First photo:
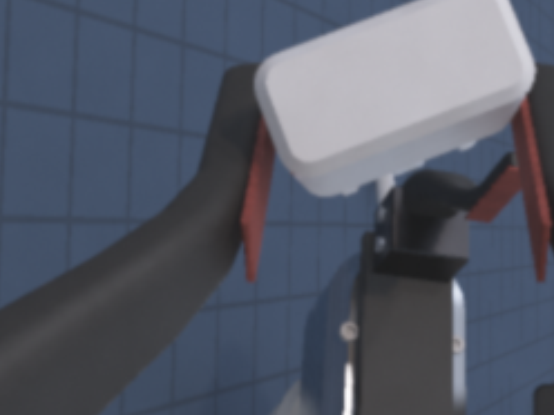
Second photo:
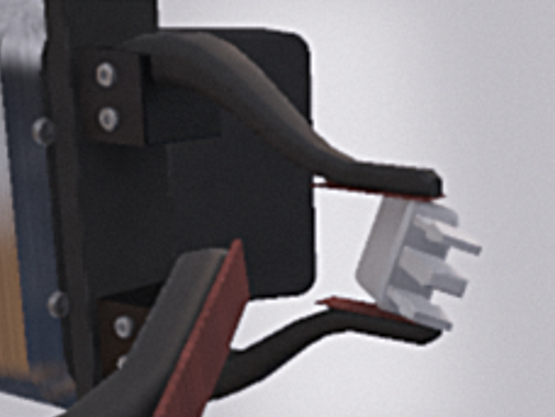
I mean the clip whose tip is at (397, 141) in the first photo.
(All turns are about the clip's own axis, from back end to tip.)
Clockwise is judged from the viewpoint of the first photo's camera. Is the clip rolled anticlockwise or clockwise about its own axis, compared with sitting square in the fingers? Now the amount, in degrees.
21.2 deg anticlockwise
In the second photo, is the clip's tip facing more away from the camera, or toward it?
toward
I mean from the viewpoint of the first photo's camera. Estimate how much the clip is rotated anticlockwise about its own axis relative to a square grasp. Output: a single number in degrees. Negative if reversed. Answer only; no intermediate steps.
21.2
